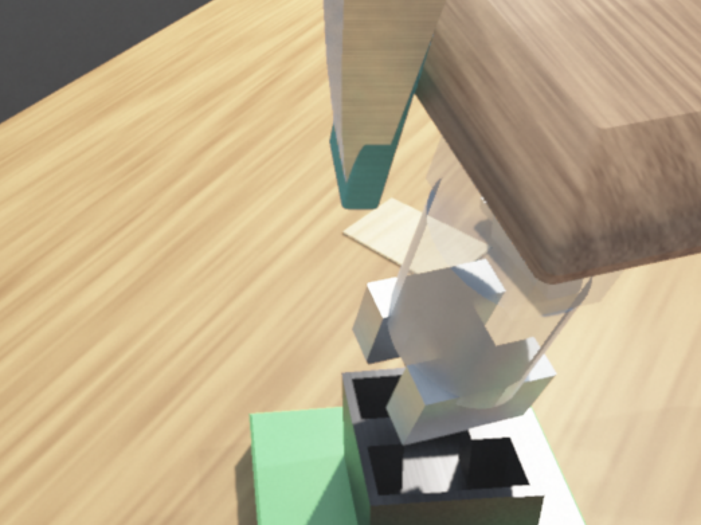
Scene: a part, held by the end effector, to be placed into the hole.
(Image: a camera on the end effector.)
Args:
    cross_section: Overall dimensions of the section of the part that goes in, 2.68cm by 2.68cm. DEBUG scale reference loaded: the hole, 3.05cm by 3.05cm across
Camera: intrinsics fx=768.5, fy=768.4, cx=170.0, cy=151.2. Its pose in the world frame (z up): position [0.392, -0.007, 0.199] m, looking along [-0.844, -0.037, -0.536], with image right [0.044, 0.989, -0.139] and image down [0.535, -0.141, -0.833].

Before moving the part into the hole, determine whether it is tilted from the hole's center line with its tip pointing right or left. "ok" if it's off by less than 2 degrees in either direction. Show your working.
Tip at (432, 373)
50 mm back along its center line: (507, 235)
If it were straight, that would be at (444, 186)
The difference has a component of 64.0 px right
At about 6.16 px/mm, that's 64.0 / 6.16 = 10.4 mm
Its back end leans asin(10.4 / 50) = 12° that way, so its tip points left
Final answer: left

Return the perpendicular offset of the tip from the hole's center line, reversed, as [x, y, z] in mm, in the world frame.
[3.9, -0.5, 0.0]

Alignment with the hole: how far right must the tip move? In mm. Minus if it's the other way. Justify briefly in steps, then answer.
Tip at (432, 373), hole at (433, 427)
Gap along the axis ≈ 12.9 mm
Pushed straight in, it lands at (430, 412)
Its miss has a component of 4.8 px left
Scale that way ≈ 4.8 px/mm
Offset = 4.8 / 4.8 = 1.0 mm
Final answer: 1.0

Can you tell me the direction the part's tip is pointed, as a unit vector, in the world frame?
[-0.26, -0.12, -0.96]

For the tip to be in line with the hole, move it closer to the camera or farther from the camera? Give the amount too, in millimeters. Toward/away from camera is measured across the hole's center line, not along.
closer, 3.8 mm

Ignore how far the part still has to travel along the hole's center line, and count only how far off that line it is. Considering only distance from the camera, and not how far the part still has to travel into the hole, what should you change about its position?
Move it closer to the camera

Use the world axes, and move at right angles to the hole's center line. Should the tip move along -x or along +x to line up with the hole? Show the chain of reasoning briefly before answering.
Move right ≈ 1.0 mm, along [0.36, 0.93, 0.00]
Move farther from the camera ≈ -3.8 mm, along [-0.93, 0.36, 0.00]
x: 1.0 × 0.36 + -3.8 × -0.93 = 3.9 mm
Final answer: +x

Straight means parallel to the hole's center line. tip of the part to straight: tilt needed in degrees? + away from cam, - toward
-11°

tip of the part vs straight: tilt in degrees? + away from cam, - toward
+11°

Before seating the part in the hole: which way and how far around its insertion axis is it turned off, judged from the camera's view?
counterclockwise 13°

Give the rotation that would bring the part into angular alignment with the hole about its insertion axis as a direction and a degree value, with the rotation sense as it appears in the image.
clockwise 13 deg

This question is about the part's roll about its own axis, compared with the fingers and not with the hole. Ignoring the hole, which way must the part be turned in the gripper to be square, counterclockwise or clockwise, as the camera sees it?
It must be turned clockwise in the gripper.

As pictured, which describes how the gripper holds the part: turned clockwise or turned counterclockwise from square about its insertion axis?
It's held turned counterclockwise from square.
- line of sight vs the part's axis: 32 degrees
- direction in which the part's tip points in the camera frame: [0.00, 0.68, 0.73]
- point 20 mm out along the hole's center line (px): (438, 365)
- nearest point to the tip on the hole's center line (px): (436, 388)
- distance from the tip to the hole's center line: 4.0 mm
